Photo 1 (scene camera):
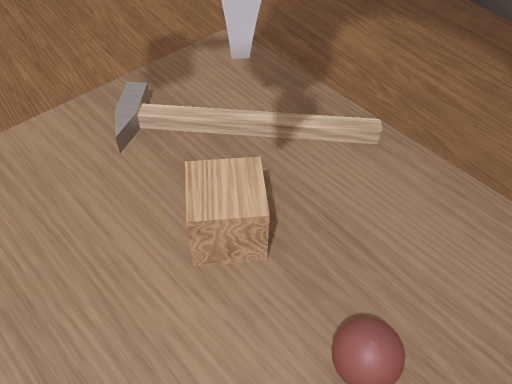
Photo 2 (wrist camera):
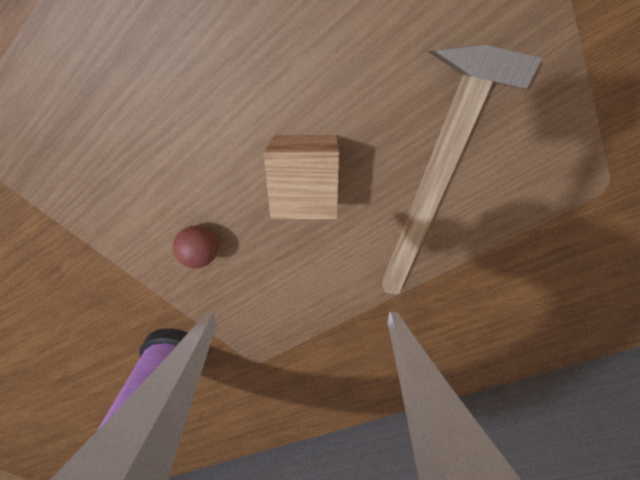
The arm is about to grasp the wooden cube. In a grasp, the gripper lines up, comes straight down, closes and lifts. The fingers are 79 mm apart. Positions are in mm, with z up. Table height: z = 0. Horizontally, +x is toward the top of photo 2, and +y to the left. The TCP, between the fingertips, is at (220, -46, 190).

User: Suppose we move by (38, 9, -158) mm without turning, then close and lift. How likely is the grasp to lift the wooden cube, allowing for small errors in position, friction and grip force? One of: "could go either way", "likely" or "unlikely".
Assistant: likely
